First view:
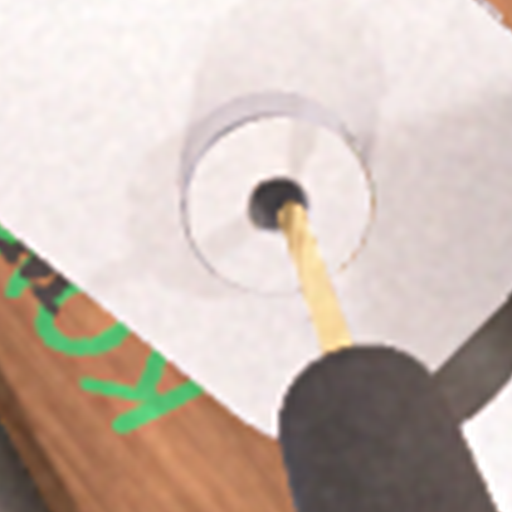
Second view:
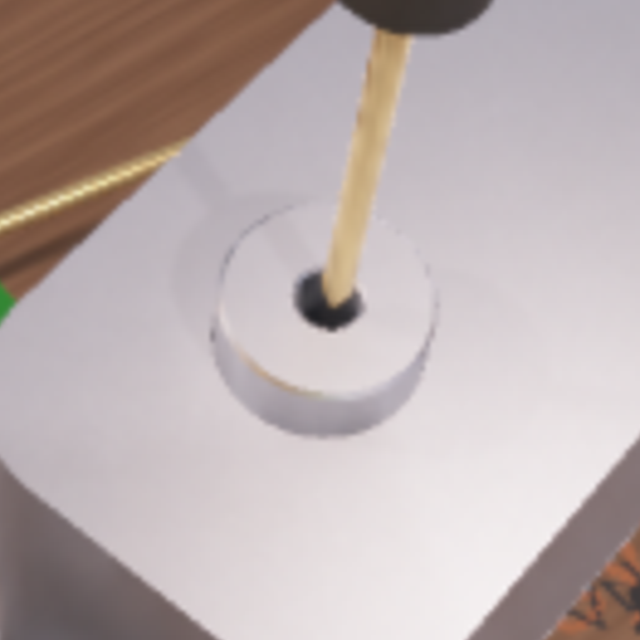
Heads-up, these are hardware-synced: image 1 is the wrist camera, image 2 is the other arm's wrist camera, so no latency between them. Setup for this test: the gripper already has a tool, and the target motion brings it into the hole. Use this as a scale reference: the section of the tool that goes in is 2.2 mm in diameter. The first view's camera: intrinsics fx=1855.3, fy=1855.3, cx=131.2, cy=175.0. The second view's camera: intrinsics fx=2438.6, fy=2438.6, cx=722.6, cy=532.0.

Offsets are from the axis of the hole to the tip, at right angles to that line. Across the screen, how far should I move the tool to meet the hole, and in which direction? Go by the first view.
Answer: 1 mm to the left
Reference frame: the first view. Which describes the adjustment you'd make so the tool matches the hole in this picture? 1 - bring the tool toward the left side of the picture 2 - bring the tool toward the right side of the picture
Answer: 1
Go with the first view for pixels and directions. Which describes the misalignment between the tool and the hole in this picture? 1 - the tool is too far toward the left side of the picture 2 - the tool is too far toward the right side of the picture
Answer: 2
